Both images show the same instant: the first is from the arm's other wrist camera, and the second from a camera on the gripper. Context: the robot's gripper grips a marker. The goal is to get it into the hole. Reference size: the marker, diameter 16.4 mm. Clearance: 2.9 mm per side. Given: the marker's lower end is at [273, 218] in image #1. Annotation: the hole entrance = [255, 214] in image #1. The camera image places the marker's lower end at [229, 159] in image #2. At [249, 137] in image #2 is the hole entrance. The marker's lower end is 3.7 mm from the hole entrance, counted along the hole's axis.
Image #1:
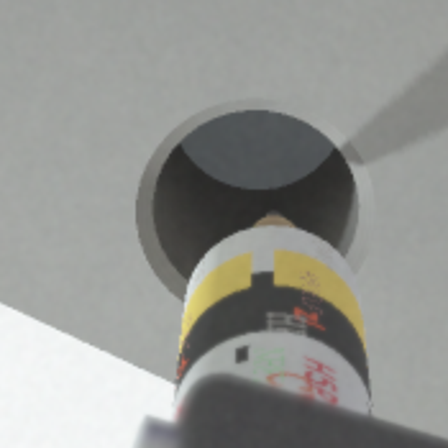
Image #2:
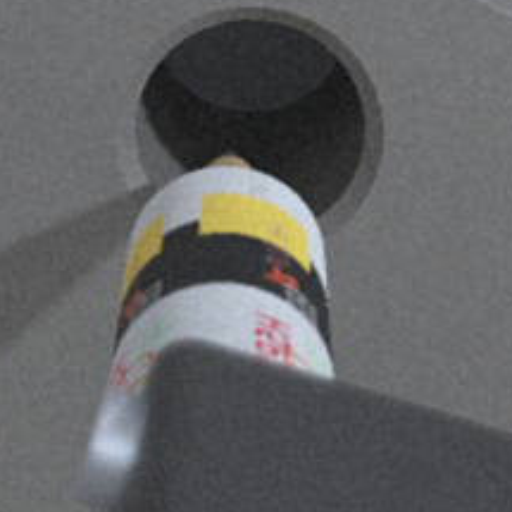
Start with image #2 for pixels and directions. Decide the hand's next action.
It's lined up and straight, so push it straight in.
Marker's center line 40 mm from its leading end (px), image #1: [272, 372]
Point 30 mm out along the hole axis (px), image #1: [252, 321]
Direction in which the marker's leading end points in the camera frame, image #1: [0.04, -0.38, 0.93]
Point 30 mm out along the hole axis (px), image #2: [248, 254]
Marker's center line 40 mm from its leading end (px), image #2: [223, 330]
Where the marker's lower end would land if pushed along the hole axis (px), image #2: [229, 146]
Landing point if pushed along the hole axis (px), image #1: [273, 206]
